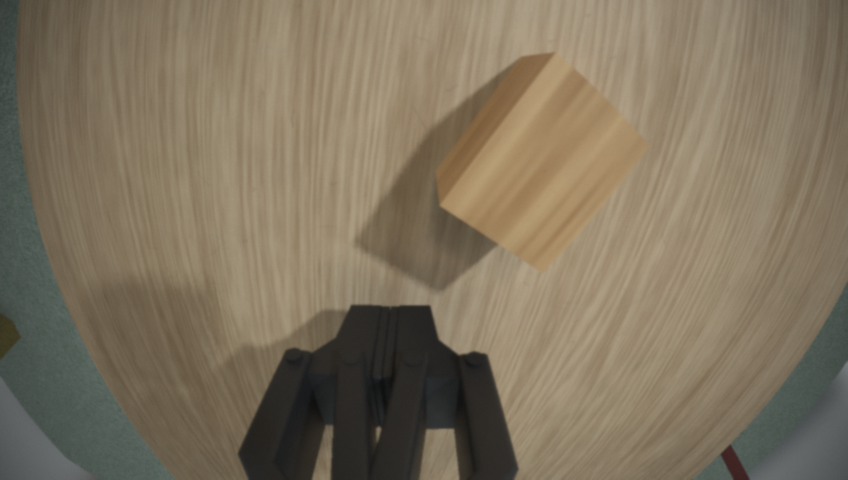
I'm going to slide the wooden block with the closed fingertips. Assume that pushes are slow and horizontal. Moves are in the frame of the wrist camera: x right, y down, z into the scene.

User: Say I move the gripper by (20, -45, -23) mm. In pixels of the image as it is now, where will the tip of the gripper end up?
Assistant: (462, 180)

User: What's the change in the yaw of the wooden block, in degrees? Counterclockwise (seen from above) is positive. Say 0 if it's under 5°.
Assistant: -9

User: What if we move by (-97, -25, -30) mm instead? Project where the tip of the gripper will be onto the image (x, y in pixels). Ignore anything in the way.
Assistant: (98, 257)

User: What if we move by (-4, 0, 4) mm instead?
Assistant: (380, 330)

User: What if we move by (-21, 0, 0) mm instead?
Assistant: (330, 331)

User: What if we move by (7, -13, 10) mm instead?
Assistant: (413, 289)

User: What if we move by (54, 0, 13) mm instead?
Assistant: (541, 321)

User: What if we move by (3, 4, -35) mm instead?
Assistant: (391, 387)
